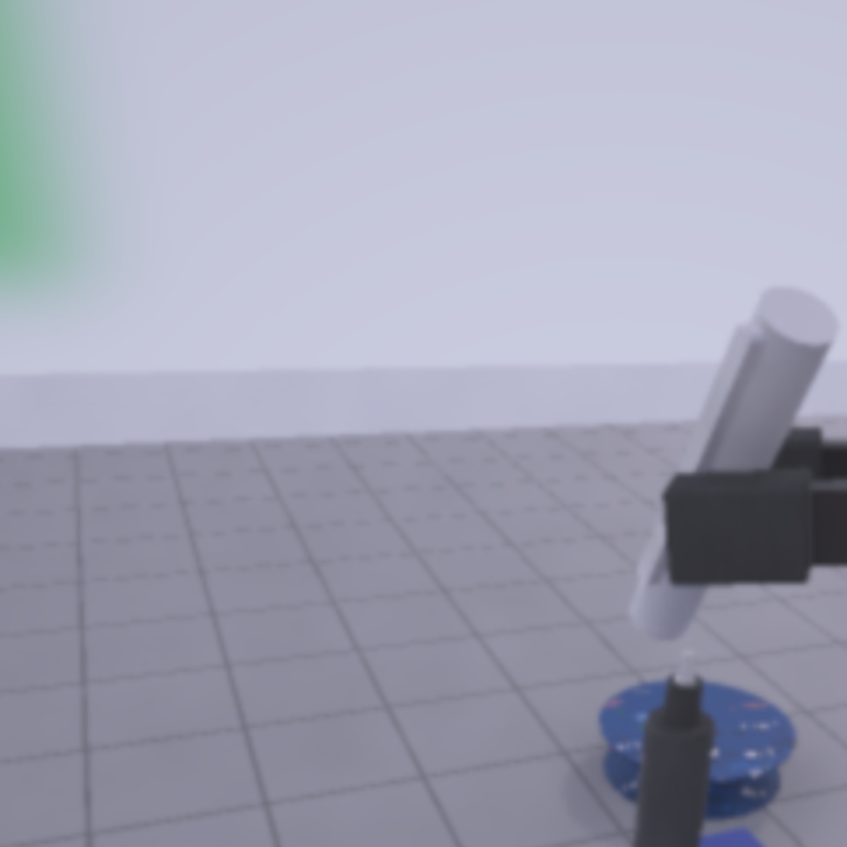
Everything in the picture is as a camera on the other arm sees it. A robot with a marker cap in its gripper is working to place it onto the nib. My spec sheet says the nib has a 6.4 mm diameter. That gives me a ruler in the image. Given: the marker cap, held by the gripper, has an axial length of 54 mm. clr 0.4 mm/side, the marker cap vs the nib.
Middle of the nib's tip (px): (688, 652)
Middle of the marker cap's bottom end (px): (659, 616)
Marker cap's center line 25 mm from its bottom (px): (712, 502)
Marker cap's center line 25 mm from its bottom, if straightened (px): (674, 454)
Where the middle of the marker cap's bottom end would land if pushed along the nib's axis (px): (656, 644)
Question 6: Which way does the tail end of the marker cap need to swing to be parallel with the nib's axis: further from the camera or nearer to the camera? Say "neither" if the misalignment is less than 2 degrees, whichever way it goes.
Further
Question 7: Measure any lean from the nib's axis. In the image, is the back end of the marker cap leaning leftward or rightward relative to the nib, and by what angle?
Rightward, 13°
